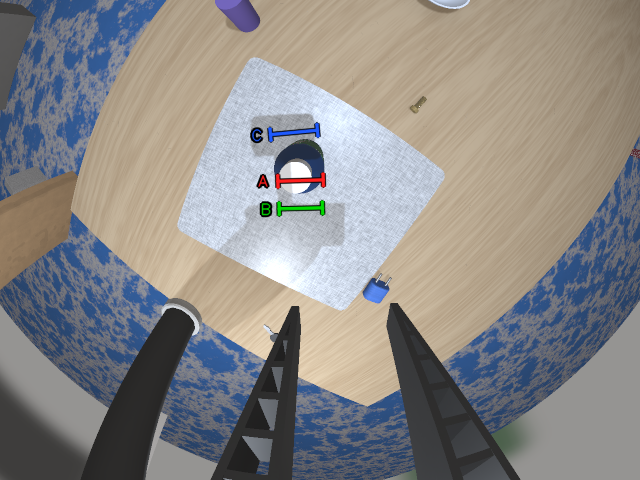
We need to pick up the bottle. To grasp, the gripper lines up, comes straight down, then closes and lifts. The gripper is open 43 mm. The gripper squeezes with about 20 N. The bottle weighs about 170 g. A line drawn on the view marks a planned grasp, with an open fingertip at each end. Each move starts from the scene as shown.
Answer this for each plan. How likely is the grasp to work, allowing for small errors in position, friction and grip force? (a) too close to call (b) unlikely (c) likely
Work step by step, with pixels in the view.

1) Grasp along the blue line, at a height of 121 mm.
Open fingertips: (270, 134) and (317, 130)
Way in: clear.
Between the pads: nothing. They close 17 mm to the side of it.
Answer: b

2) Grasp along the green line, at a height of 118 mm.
Open fingertips: (279, 208) and (322, 207)
Way in: clear.
Between the pads: nothing. They close 14 mm to the side of it.
Answer: b
